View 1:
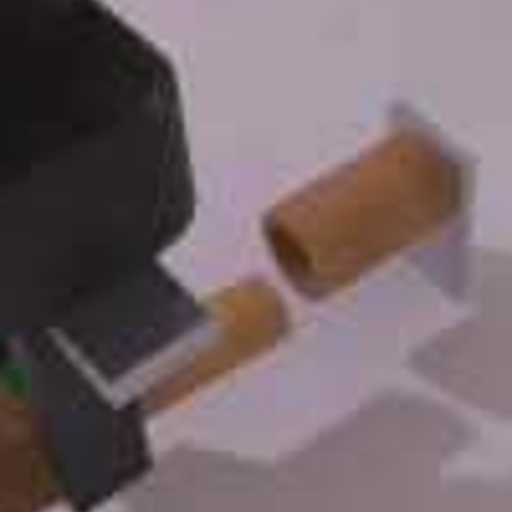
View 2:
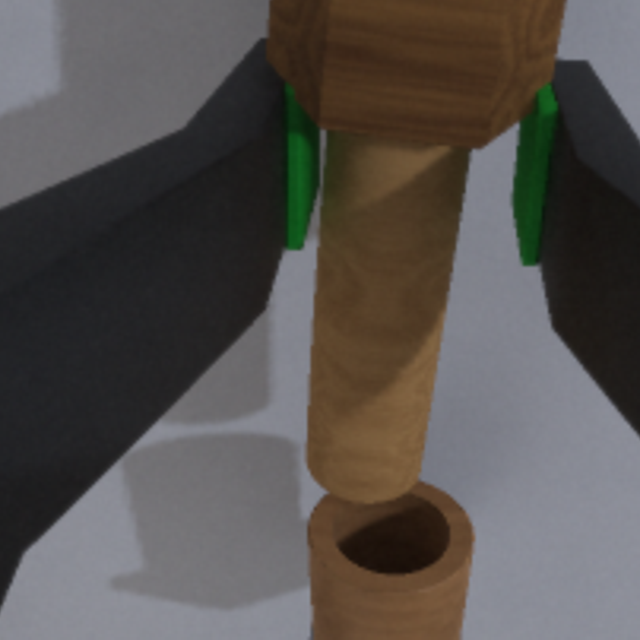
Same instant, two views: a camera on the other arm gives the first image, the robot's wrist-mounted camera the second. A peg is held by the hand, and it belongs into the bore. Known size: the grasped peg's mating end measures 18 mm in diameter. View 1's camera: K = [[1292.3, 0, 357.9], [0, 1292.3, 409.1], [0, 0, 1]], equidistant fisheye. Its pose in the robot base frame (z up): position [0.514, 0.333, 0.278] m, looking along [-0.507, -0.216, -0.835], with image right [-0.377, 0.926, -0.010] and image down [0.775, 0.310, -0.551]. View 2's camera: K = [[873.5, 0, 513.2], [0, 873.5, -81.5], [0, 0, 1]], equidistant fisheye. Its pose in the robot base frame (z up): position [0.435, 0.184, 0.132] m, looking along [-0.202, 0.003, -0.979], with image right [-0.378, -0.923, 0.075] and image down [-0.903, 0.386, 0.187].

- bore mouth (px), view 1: [291, 256]
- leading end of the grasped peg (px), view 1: [270, 305]
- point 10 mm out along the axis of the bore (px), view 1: [258, 276]
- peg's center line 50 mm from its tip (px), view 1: [92, 406]
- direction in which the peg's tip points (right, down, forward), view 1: [0.80, -0.49, 0.34]
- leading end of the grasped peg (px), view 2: [363, 460]
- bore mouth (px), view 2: [391, 530]
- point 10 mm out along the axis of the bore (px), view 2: [393, 491]
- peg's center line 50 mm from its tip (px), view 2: [392, 199]
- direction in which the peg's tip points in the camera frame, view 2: [-0.16, 0.97, 0.20]
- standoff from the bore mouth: 10.5 mm
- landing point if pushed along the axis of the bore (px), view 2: [362, 502]
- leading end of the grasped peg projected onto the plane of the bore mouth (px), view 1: [305, 283]
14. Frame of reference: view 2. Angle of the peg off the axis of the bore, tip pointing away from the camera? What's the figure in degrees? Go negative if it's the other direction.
1.4
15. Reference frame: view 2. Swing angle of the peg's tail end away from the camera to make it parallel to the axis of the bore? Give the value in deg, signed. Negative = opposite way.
1.4
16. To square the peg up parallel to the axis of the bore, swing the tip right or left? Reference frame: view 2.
right
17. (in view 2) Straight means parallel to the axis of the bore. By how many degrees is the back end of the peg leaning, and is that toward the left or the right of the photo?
2.6°, toward the right.
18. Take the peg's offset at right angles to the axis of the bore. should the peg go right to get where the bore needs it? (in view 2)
yes
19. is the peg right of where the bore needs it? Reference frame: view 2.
no
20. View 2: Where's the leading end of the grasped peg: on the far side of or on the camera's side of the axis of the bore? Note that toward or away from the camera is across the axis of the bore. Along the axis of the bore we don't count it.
far side
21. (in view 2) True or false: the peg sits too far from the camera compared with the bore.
True
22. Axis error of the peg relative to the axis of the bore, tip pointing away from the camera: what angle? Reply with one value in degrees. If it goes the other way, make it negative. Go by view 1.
-0.4
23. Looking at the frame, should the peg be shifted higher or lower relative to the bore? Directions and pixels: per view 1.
Higher
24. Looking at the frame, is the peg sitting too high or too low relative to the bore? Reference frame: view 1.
Too low
